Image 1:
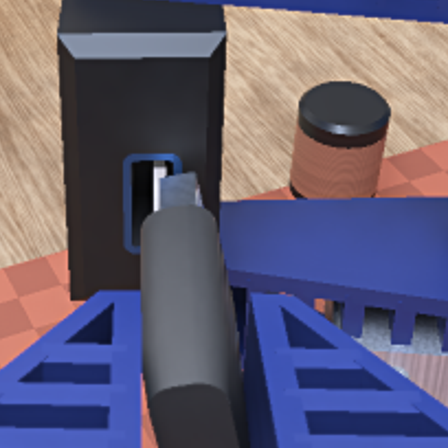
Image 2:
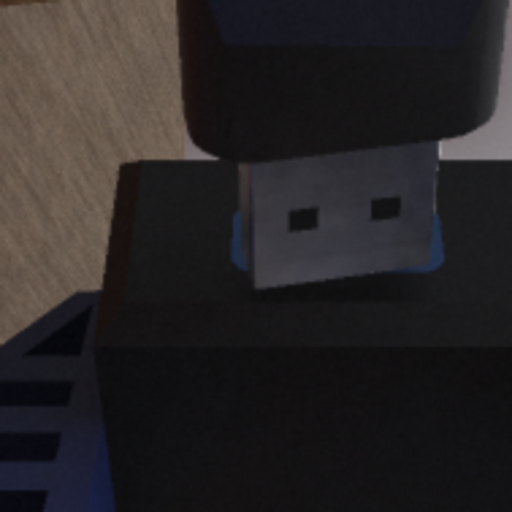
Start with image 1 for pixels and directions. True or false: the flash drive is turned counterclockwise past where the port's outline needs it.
True
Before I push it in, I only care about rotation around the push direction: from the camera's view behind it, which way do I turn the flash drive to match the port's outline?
Clockwise
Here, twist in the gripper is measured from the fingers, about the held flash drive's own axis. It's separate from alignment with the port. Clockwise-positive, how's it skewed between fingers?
-13°
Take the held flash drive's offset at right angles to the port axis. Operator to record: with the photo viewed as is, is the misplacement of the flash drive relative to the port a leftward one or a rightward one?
Rightward
